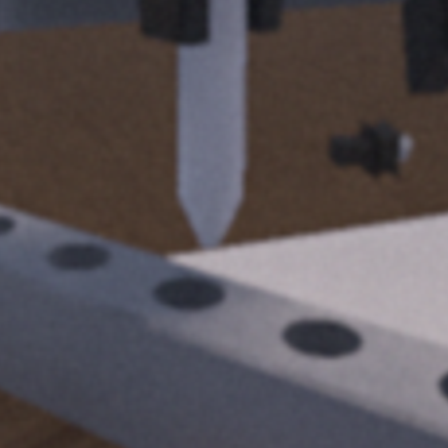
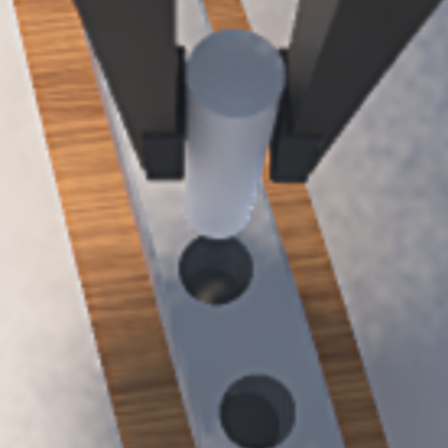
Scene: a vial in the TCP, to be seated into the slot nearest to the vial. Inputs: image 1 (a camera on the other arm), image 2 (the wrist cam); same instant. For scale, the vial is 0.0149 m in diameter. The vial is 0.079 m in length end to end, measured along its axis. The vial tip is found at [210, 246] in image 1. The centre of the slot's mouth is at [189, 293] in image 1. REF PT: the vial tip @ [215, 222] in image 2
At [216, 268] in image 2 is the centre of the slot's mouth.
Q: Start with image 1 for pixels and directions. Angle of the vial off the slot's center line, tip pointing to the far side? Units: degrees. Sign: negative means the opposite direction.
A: -1.2

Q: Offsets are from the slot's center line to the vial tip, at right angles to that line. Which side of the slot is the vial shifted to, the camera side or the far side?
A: The camera side, 4.6 mm.

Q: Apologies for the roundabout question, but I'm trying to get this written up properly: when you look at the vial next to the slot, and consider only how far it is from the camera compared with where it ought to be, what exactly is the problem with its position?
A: It's too close to the camera
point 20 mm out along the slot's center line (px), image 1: [189, 220]
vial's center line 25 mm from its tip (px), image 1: [210, 148]
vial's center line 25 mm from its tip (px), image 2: [220, 188]
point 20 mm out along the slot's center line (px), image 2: [220, 245]
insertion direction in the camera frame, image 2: [0.03, 0.29, 0.96]
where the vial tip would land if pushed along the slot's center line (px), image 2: [213, 241]
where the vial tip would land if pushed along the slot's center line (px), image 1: [208, 302]
